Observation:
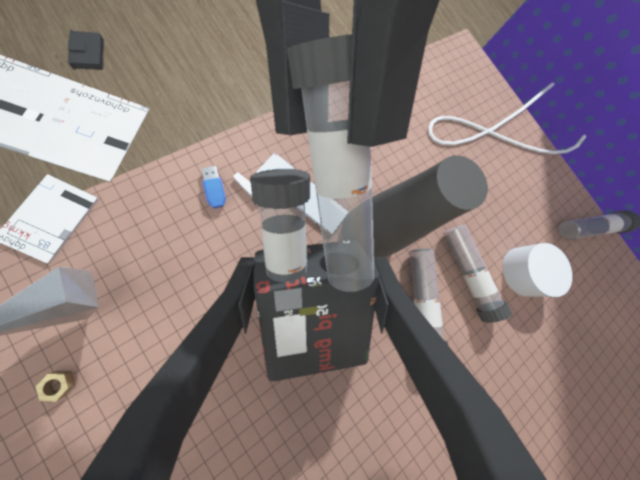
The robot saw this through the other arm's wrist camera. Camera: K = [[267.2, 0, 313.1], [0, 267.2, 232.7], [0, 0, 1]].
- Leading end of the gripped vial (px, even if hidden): (350, 277)
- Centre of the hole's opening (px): (339, 263)
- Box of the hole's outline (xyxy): [319, 252, 359, 275]
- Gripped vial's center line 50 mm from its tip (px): (342, 173)
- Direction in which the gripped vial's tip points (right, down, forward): [0.14, 0.86, 0.50]
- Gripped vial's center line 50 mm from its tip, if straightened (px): (358, 170)
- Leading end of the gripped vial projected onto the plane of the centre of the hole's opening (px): (350, 287)
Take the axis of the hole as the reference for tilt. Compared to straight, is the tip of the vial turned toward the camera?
No
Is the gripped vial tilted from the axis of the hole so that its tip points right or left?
Right
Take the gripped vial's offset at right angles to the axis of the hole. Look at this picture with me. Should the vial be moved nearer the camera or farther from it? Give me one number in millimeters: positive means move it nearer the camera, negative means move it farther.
-20.3 mm
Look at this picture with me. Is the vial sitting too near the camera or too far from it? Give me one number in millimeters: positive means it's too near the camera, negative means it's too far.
+20.3 mm
